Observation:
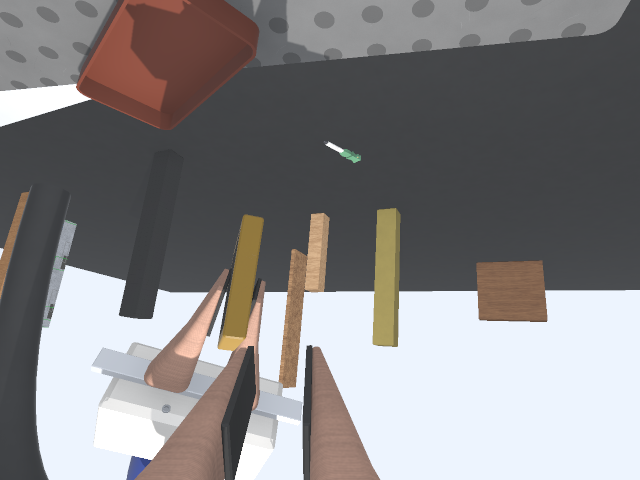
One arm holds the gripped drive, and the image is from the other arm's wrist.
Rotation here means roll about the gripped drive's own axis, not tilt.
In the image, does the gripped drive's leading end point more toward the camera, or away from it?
toward
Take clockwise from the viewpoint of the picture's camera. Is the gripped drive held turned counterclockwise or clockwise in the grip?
counterclockwise
